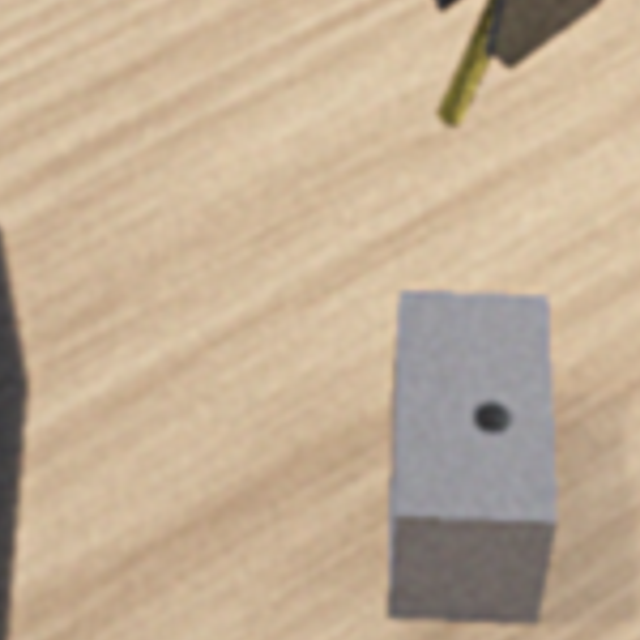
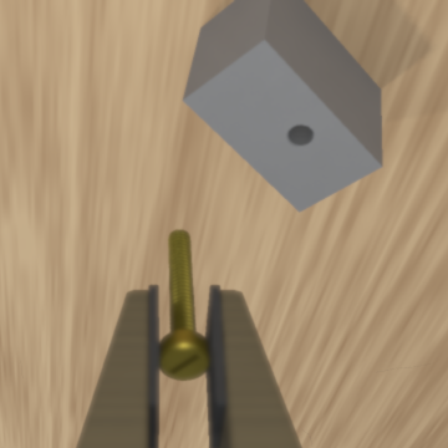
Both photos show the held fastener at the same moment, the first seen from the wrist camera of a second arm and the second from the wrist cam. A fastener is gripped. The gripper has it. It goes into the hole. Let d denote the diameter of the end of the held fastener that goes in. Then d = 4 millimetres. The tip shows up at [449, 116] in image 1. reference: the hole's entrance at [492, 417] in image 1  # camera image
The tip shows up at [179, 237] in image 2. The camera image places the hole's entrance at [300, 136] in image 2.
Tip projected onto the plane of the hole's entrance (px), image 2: [209, 97]
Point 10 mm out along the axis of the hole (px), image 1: [498, 376]

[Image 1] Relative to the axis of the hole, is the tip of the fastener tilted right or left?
Left

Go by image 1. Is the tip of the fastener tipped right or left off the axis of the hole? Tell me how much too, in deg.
Left, 13°
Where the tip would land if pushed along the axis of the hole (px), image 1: [431, 306]
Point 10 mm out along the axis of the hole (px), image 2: [298, 166]
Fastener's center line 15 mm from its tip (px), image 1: [483, 41]
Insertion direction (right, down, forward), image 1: [-0.01, 0.62, 0.78]
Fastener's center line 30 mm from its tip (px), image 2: [184, 358]
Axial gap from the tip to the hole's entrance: 41.6 mm

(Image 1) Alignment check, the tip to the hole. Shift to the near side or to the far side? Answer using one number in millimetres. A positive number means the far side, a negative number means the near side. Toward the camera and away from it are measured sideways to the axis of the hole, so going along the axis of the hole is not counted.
-18.6

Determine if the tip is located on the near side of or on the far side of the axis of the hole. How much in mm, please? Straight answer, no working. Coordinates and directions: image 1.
Far side, 18.6 mm

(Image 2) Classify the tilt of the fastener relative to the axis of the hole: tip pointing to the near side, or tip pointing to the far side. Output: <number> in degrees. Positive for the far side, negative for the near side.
10

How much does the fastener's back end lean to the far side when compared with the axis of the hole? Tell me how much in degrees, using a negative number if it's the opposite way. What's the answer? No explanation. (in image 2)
-10
